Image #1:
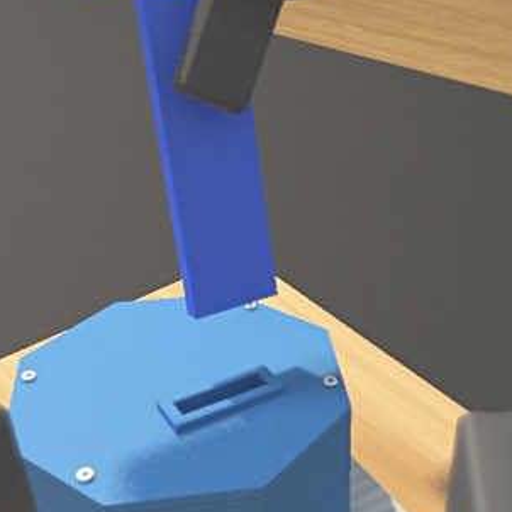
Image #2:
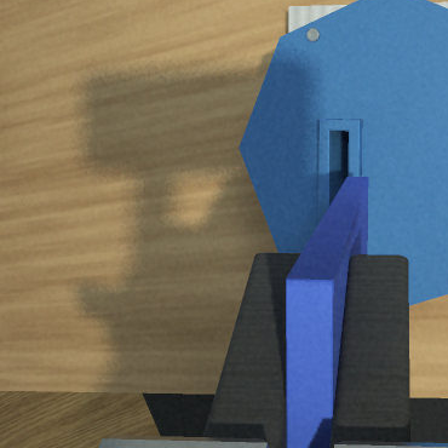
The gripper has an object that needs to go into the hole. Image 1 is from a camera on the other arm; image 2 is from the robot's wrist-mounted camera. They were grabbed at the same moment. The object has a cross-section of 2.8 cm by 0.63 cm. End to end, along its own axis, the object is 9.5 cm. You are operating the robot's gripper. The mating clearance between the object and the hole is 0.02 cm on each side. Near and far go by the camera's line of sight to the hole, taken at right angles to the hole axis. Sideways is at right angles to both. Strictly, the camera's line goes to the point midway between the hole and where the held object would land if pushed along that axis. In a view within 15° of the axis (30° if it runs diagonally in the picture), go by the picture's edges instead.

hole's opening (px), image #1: [221, 392]
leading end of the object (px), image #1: [233, 304]
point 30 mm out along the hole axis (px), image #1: [215, 308]
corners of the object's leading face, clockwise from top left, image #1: [187, 314], [268, 290], [278, 295], [196, 319]
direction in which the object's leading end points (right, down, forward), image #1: [0.12, 0.95, 0.28]
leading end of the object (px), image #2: [357, 223]
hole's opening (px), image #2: [338, 173]
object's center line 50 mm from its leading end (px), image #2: [341, 276]
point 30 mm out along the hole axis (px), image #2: [302, 185]
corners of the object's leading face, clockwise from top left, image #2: [347, 176], [368, 176], [367, 268], [346, 268]
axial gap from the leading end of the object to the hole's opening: 20.0 mm
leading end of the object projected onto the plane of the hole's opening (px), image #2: [375, 211]
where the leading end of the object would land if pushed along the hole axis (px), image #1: [236, 358]
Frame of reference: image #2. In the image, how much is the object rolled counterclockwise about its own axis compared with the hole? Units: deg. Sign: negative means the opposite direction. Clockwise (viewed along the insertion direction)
0
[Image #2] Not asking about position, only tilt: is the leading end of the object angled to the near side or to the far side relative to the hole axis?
far side
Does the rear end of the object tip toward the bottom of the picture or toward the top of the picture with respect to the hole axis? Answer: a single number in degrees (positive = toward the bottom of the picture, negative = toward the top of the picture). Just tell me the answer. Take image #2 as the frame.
7
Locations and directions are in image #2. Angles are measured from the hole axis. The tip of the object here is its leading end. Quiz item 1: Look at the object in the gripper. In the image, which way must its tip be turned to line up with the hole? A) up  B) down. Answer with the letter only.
B
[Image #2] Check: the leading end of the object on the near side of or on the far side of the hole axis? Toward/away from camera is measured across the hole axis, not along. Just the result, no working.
near side
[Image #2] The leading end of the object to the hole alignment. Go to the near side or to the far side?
far side
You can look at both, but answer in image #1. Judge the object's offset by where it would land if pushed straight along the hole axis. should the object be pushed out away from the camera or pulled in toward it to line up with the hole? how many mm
pulled in toward the camera, 17.2 mm
